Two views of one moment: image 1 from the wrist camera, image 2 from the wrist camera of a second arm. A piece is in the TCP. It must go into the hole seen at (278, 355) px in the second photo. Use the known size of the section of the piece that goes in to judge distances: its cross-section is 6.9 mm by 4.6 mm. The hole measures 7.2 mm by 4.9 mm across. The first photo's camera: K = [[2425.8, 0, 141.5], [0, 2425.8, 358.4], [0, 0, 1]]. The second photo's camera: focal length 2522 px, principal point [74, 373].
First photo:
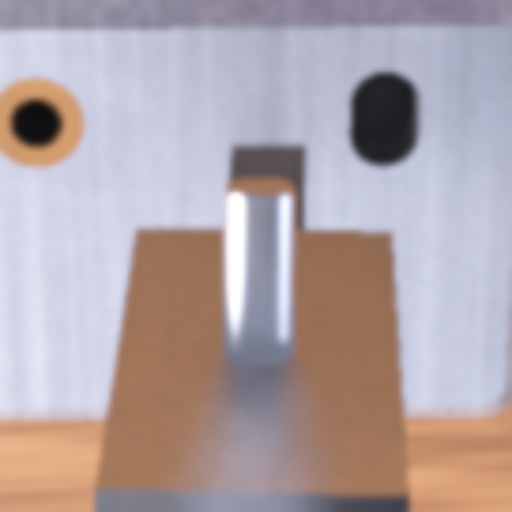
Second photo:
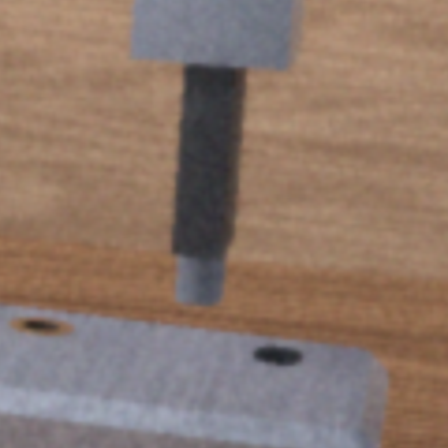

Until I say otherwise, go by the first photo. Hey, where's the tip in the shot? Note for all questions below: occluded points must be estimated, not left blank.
[268, 210]

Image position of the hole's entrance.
[384, 119]

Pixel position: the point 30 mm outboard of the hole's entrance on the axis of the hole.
[413, 306]

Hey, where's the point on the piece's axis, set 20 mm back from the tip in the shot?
[263, 326]

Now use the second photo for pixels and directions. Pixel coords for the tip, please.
[199, 298]

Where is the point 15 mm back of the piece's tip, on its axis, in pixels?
[210, 149]

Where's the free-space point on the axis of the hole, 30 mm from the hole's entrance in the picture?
[310, 62]

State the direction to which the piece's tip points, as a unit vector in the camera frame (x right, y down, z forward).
[-0.06, 0.97, 0.23]

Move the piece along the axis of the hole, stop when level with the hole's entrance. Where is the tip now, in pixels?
[193, 356]

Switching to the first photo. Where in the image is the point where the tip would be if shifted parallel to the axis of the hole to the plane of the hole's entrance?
[267, 176]

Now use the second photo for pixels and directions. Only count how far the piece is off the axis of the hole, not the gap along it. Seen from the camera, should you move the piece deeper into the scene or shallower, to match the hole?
Deeper

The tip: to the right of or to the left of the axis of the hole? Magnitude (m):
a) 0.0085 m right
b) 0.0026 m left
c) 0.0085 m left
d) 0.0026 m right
c

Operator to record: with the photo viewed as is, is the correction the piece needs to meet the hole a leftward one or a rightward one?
Rightward

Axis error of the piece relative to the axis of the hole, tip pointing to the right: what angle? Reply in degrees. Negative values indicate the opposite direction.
2

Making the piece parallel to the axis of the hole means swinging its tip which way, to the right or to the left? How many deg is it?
2 deg left

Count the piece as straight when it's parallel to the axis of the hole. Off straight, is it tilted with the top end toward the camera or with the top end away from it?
Top away

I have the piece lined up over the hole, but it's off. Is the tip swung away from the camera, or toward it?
Toward the camera.

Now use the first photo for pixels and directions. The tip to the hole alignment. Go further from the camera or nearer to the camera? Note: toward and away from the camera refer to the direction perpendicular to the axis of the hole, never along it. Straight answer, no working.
nearer

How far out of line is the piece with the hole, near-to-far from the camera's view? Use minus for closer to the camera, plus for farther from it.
+3.4 mm

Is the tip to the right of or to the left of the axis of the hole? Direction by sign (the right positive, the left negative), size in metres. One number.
-0.0086

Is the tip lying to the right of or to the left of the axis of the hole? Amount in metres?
0.0086 m left
